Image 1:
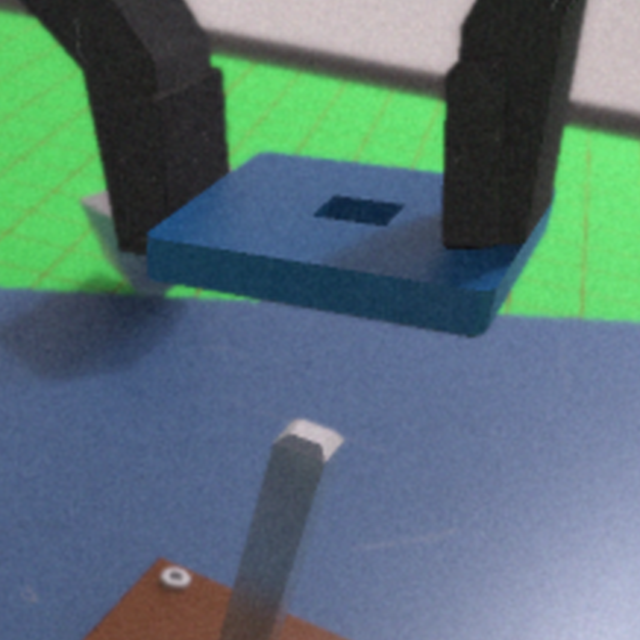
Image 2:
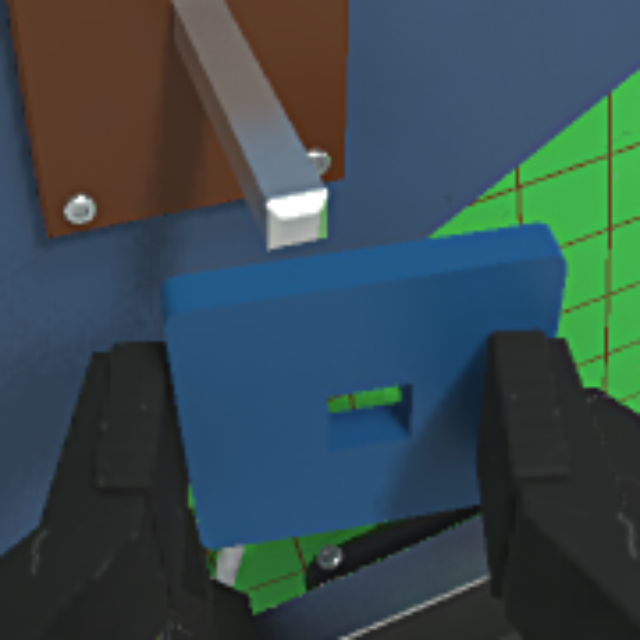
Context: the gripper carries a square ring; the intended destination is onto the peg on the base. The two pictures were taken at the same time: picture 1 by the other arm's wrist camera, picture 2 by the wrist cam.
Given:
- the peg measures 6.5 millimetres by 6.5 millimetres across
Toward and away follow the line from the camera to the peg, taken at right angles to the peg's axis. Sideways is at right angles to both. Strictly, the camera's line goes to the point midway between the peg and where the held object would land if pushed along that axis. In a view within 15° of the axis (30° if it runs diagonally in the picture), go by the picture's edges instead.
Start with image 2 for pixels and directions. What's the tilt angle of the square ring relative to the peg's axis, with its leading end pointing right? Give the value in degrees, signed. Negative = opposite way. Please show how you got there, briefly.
Leading end at (359, 381)
10 mm back along its center line: (383, 465)
If it were straight, that would be at (398, 462)
The difference has a component of 14.9 px left
At about 11.56 px/mm, that's 14.9 / 11.56 = 1.3 mm
Its rear end leans asin(1.3 / 10) = 7° that way, so its leading end points right
Answer: 7
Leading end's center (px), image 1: (352, 253)
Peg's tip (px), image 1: (311, 431)
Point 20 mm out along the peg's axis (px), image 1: (360, 271)
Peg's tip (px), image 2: (301, 228)
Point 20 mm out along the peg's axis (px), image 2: (366, 360)
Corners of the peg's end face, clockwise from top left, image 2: (282, 217), (319, 209), (318, 238), (283, 246)
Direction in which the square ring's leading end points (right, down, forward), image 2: [-0.15, -0.64, 0.75]
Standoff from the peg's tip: 21.9 mm
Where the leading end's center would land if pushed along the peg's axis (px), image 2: (289, 234)
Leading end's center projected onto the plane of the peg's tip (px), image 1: (300, 430)
